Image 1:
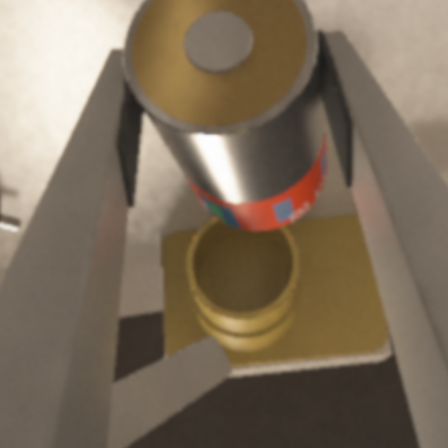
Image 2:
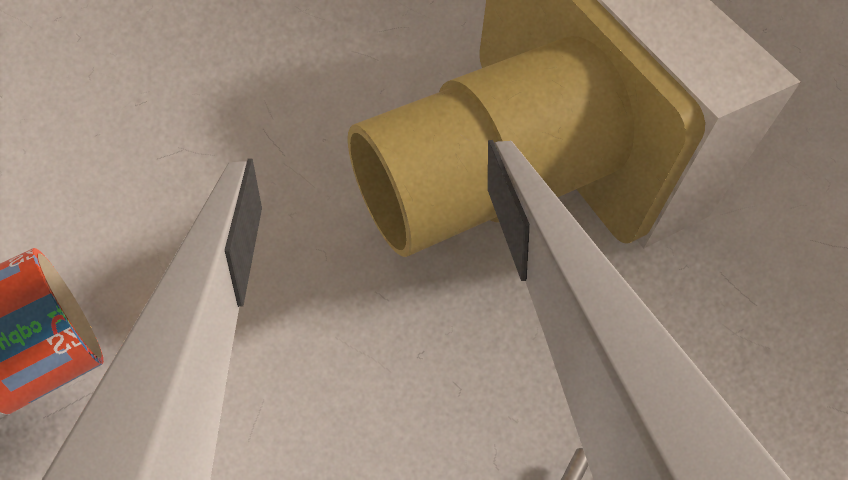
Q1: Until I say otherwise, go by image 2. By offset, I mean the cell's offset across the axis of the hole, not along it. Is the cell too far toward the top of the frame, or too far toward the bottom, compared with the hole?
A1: Too far toward the top

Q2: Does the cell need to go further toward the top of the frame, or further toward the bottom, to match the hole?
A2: Further toward the bottom

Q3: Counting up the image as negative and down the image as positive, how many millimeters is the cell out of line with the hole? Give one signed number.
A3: -3 mm

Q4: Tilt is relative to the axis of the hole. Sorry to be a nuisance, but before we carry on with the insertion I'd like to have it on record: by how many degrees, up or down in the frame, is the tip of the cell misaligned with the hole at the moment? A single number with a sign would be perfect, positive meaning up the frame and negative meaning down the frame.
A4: +5.0°

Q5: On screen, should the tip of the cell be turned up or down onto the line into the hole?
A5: down

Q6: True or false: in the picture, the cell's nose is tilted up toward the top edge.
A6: True

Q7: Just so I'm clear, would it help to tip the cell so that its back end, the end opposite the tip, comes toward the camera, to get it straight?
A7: No

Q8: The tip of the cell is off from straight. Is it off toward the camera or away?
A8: away

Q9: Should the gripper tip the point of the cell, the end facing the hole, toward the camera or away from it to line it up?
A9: Toward the camera

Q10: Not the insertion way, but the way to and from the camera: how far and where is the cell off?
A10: 7 mm too far from the camera

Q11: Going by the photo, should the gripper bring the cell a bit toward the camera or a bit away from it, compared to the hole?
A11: A bit toward the camera, 7 mm.

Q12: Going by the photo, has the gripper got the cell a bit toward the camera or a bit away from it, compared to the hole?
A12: A bit away from the camera, 7 mm.
